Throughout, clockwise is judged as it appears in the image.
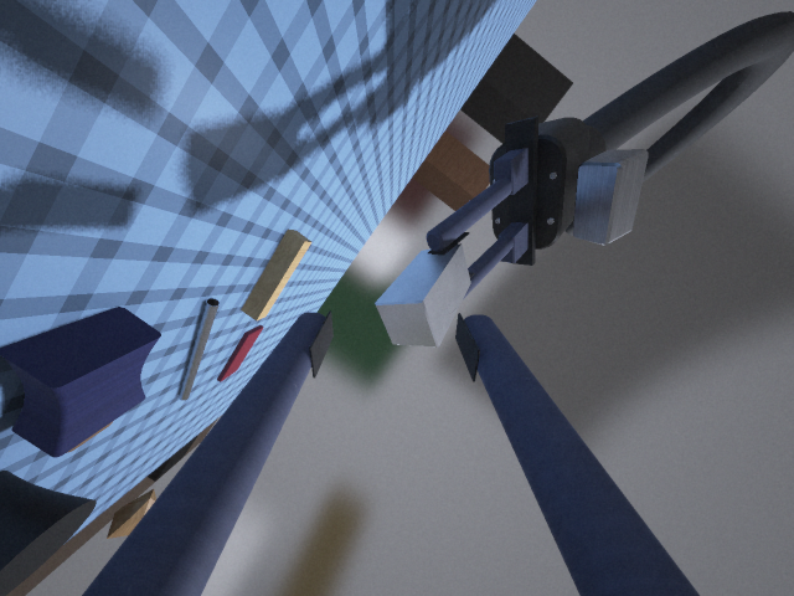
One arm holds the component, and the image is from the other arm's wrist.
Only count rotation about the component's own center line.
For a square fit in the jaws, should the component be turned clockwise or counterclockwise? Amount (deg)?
clockwise, 6°
